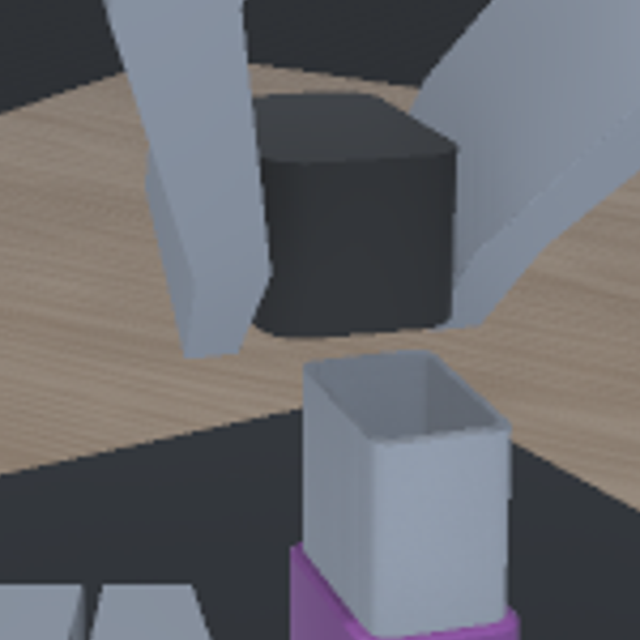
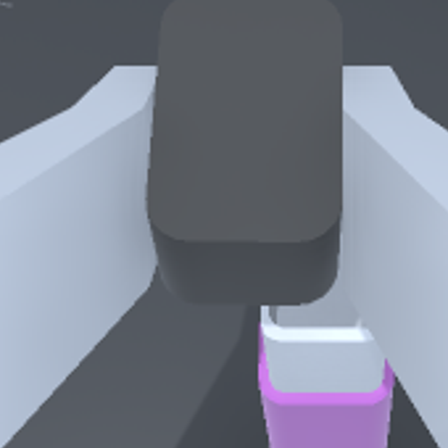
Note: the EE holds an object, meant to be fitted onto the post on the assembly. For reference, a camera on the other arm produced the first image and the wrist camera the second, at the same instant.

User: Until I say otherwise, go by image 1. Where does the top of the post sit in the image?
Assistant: [403, 394]
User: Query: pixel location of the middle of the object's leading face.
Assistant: [319, 292]
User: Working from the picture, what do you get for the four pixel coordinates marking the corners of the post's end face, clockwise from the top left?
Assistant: [296, 362], [428, 347], [518, 429], [375, 447]
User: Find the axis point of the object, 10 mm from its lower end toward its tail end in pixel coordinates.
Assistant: [320, 201]
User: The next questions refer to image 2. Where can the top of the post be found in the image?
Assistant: [325, 239]
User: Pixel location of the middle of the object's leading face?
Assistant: [252, 181]
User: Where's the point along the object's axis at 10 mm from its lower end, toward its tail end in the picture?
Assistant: [250, 143]
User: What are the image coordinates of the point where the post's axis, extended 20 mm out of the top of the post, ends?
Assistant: [323, 173]
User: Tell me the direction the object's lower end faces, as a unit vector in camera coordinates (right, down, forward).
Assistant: [-0.03, 0.54, 0.84]
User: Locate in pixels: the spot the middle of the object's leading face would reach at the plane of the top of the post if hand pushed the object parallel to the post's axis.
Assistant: [257, 219]
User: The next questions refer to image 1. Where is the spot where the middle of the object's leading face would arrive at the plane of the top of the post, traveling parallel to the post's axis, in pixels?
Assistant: [319, 395]
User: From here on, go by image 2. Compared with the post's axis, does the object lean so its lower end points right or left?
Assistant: left
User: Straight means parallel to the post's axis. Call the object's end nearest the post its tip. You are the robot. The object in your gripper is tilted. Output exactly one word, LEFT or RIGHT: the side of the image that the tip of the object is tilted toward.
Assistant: LEFT
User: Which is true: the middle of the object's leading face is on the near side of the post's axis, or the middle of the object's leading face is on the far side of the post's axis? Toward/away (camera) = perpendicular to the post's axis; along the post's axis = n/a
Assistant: far side
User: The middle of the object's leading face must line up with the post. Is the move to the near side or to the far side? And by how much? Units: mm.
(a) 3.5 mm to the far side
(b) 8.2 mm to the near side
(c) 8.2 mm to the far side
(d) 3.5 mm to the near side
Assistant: d
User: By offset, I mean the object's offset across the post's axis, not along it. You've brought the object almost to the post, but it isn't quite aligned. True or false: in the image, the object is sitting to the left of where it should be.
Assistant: True
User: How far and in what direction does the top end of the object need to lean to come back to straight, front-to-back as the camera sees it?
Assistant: 2° toward the camera
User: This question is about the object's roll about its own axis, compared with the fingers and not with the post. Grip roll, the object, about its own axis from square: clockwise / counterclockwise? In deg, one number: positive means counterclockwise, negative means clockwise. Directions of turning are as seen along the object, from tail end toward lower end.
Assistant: 0
